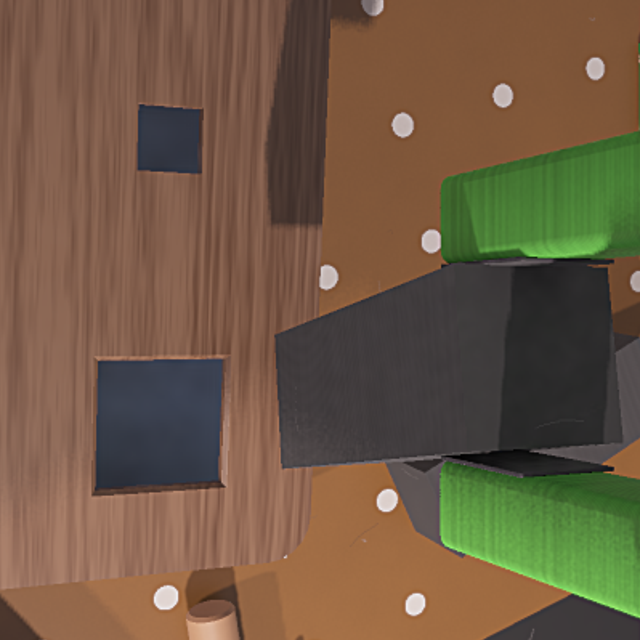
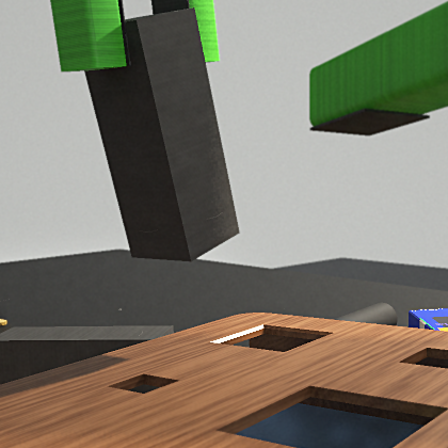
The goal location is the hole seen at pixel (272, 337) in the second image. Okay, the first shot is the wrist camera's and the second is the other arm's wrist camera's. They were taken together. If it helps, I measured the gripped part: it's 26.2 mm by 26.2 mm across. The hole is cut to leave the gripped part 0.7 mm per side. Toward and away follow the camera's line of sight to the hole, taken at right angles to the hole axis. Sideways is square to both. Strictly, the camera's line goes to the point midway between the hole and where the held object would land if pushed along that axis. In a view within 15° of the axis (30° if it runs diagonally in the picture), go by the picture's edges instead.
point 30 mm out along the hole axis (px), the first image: (203, 453)
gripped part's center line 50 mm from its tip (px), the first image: (460, 372)
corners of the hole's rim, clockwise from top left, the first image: (98, 361), (226, 359), (222, 483), (95, 491)
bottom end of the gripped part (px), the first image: (339, 399)
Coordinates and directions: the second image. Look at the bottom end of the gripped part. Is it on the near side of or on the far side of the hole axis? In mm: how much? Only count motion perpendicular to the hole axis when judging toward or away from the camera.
far side, 10 mm
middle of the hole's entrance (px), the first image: (162, 424)
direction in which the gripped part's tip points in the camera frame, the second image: [0.17, 0.92, 0.35]
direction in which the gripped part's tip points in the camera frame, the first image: [-0.43, 0.15, 0.89]
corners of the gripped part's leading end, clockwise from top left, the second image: (131, 257), (181, 230), (239, 232), (191, 261)
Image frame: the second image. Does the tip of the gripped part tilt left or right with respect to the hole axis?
right
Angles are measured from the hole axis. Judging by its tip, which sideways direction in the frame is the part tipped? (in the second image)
Right
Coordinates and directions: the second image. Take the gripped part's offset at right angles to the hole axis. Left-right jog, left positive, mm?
-27 mm
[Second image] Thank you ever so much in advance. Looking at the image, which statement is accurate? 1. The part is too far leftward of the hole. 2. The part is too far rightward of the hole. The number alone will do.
1
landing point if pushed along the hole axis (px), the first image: (284, 376)
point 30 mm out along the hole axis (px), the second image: (269, 247)
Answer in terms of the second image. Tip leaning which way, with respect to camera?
Away from the camera.
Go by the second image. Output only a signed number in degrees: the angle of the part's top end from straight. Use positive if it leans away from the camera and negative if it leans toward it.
-11.6
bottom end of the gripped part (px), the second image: (186, 245)
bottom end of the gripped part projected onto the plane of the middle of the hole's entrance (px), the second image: (191, 335)
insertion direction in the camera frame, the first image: [-0.44, -0.11, 0.89]
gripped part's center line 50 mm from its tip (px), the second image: (152, 96)
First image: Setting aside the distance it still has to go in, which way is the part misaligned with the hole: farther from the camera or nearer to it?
Farther
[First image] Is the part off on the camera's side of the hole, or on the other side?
the other side
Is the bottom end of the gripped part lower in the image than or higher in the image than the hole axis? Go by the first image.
higher
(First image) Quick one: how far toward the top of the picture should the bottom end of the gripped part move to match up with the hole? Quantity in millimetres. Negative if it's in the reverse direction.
-22
